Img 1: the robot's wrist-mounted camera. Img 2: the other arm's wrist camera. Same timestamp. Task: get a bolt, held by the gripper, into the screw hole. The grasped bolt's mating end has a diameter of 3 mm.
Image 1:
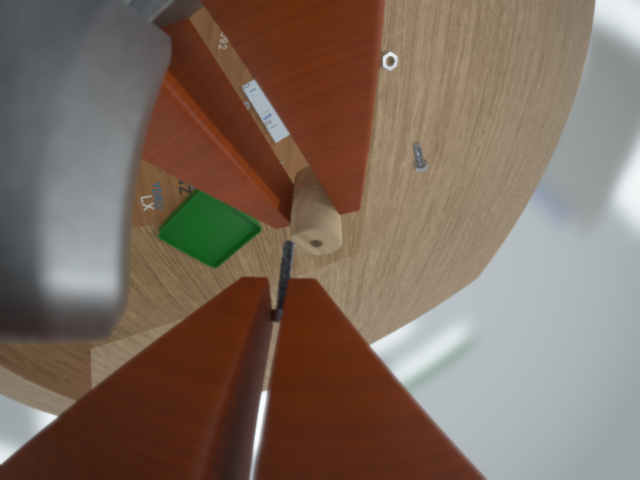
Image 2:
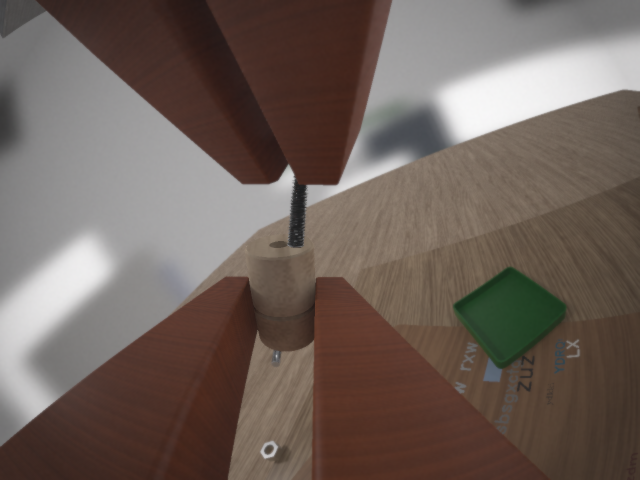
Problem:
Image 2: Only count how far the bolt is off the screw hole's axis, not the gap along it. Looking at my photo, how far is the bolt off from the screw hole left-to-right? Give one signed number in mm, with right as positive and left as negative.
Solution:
+3.1 mm
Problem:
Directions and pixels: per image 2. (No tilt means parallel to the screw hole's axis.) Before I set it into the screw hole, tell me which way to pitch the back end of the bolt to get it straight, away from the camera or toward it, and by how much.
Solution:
Toward the camera by 4°
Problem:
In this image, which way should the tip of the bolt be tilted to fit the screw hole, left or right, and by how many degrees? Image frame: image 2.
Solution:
Right, 7 degrees
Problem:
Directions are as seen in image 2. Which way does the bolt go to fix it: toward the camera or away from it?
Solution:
Away from the camera, 7.5 mm.
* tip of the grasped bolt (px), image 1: x=289, y=242
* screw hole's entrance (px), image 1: x=315, y=243
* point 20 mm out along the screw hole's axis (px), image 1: x=314, y=317
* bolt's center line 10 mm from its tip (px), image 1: x=284, y=281
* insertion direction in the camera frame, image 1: [0.01, -0.87, 0.50]
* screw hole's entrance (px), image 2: x=279, y=244
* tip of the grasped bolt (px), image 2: x=295, y=245
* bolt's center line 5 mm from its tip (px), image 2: x=297, y=217
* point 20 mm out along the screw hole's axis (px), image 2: x=273, y=144
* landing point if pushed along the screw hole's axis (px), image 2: x=296, y=257
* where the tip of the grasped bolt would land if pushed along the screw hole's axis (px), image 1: x=289, y=234
